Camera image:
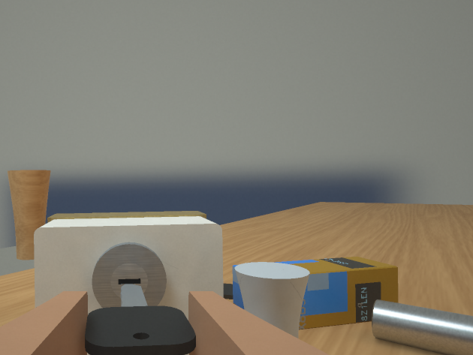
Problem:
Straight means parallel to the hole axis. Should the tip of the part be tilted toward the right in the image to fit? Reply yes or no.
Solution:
yes
